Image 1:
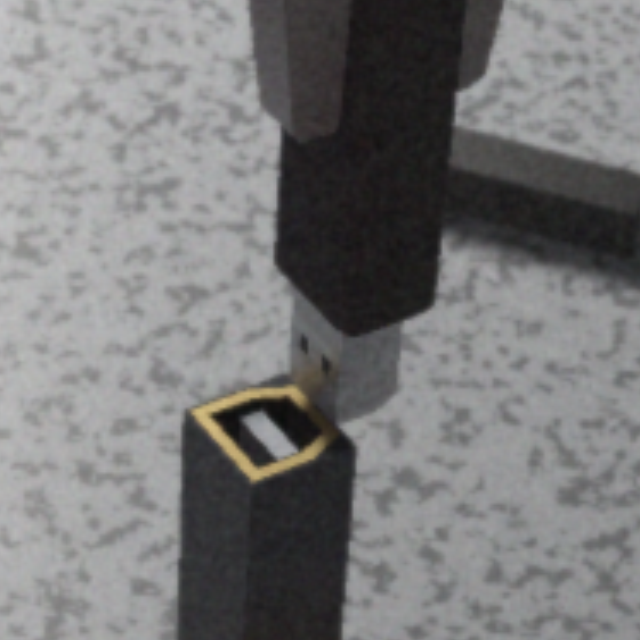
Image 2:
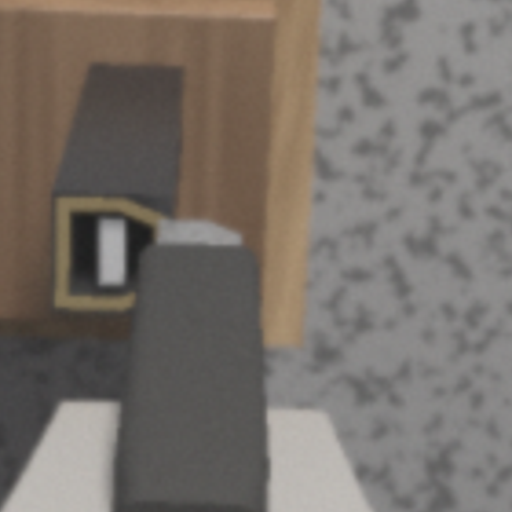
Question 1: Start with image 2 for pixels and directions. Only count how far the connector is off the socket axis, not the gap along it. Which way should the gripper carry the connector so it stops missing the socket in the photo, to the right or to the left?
It should carry it to the left.

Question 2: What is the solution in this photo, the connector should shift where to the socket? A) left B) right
A

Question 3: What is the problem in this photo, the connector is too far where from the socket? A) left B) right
B
